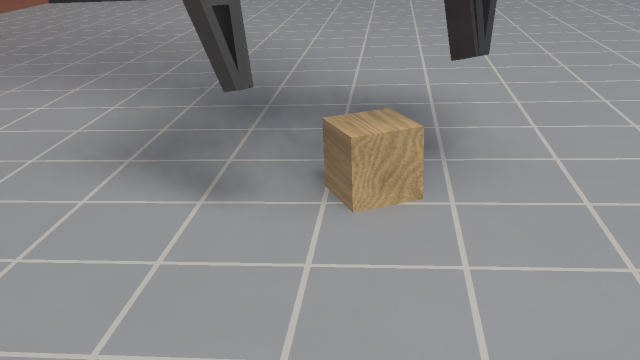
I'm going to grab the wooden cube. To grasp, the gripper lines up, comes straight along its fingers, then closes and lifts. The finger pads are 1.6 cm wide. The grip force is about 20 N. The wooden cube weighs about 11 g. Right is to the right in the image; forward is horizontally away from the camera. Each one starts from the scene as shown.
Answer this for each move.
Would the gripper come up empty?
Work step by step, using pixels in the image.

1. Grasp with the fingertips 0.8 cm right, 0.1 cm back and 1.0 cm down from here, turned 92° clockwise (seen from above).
Open fingertips: (340, 79) and (452, 133)
Their height above the table: 3.3 cm
Way in: clear.
Between the pads: nothing. They close 0.5 cm short of it.
Answer: Yes

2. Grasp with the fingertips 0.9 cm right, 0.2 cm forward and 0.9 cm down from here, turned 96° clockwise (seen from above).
Open fingertips: (348, 72) and (445, 125)
Their height above the table: 3.5 cm
Way in: clear.
Between the pads: nothing. They close 0.7 cm short of it.
Answer: Yes
